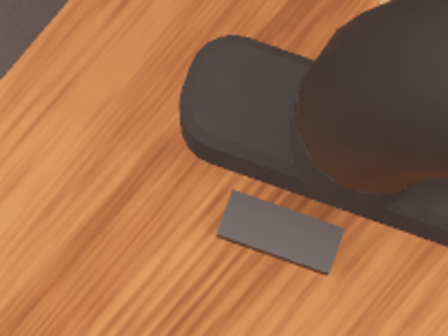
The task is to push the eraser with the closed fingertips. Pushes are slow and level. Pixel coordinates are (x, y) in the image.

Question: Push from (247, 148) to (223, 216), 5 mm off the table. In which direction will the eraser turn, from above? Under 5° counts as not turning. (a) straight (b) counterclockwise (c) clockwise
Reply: b
